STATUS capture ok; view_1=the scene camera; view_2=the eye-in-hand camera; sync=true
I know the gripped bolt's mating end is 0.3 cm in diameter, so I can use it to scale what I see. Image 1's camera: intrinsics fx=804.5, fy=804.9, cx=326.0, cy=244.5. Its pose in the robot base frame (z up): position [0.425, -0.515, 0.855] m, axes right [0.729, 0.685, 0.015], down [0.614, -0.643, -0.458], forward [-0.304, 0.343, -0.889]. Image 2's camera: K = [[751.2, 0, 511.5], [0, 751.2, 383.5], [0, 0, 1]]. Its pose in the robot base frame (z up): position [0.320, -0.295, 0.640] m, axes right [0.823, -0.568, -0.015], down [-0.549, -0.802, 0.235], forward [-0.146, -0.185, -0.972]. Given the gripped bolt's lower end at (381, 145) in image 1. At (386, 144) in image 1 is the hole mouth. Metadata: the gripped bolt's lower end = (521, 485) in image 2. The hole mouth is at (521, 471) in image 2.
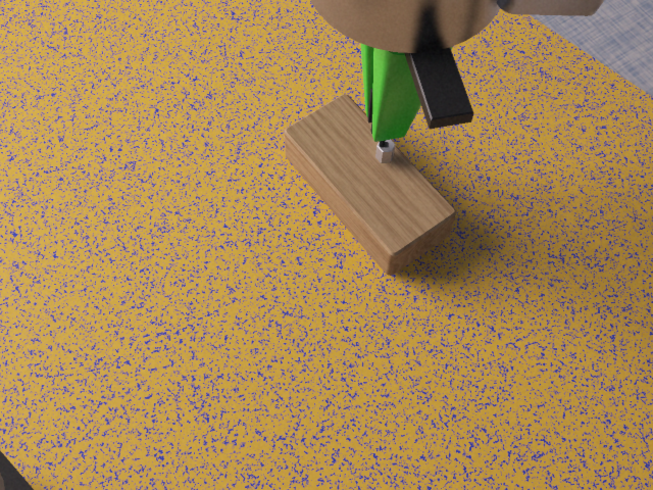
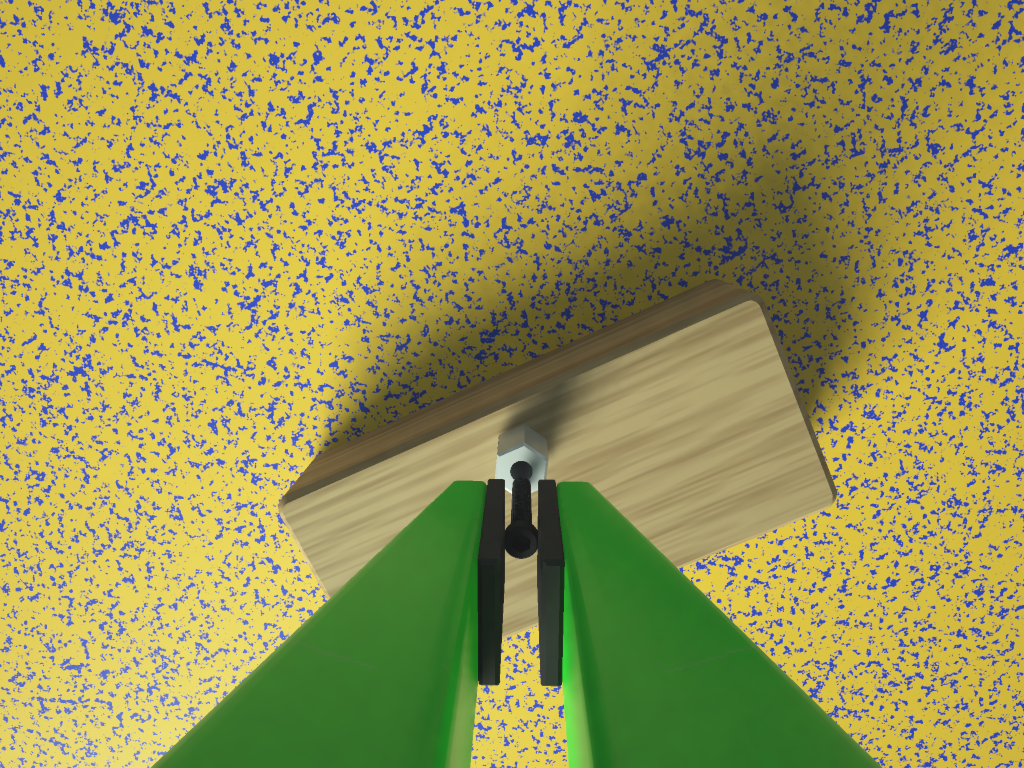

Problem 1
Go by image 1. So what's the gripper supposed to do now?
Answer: Shift the gripped bolt 2.1 mm right and 0.8 mm farther from the camera. Then slide it straight in.
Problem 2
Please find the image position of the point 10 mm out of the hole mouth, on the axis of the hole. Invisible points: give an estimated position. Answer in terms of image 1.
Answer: (387, 132)
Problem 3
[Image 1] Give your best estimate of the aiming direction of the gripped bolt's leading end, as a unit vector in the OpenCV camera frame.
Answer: [-0.01, 0.46, 0.89]
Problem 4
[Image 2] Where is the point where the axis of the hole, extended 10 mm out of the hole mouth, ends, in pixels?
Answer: (521, 495)
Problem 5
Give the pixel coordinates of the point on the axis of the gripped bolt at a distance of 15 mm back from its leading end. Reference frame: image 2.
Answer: (521, 525)
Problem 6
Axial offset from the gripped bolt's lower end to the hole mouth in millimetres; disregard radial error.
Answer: 0.1 mm
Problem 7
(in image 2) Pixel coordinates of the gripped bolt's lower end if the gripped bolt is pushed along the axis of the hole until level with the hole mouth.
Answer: (521, 484)
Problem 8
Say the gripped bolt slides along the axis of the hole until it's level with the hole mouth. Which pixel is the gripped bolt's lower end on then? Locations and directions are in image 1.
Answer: (381, 145)
